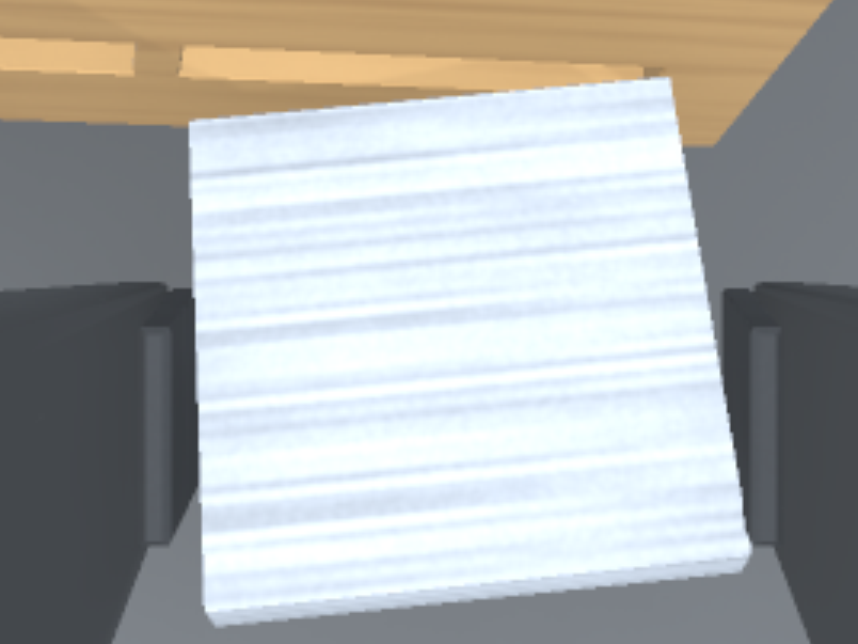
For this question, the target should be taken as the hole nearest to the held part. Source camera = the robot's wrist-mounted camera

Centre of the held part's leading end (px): (430, 111)
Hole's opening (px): (423, 72)
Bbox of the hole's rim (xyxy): [179, 46, 664, 95]
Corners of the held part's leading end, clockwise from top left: (188, 119), (669, 75), (663, 103), (196, 147)
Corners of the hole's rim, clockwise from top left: (184, 46), (664, 68), (645, 95), (179, 76)
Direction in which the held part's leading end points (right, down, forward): [-0.10, -0.86, 0.51]
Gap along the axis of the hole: 3 mm
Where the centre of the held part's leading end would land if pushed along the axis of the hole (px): (429, 77)
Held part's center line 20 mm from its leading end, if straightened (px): (438, 350)
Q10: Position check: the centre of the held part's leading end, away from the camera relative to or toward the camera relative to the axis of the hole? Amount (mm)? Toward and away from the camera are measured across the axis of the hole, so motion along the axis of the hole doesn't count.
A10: 1 mm away
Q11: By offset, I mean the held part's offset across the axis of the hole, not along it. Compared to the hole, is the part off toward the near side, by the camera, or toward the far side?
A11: Toward the far side, 1 mm.
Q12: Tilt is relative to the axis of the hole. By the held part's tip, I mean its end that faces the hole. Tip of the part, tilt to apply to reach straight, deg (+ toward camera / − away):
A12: 3°
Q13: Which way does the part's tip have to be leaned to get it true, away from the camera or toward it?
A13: Toward
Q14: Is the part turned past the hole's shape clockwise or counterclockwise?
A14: counterclockwise
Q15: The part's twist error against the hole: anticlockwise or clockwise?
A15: The twist error is anticlockwise.
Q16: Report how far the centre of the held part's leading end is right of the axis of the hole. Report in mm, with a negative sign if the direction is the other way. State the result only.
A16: 0
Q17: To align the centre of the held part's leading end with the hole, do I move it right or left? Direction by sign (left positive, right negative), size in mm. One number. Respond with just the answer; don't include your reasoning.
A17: 0
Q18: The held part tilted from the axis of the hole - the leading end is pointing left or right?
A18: Left
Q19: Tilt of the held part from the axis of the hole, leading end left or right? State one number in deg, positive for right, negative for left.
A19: -4
